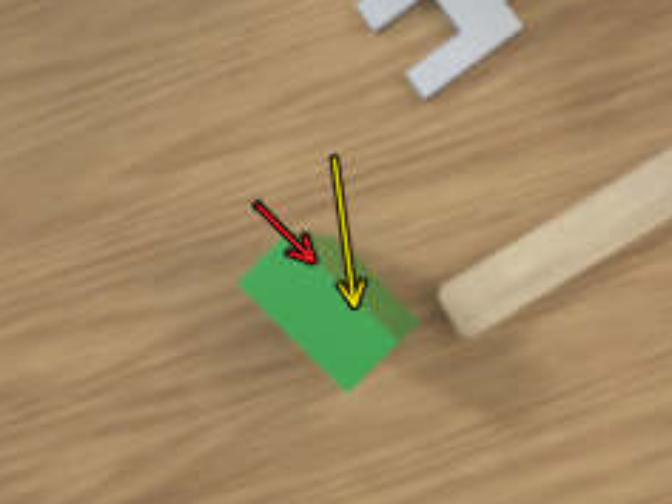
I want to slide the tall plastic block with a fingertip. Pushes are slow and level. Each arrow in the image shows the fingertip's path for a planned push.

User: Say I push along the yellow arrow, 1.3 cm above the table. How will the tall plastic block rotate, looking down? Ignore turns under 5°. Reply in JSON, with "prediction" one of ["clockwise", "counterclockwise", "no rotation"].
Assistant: {"prediction": "counterclockwise"}
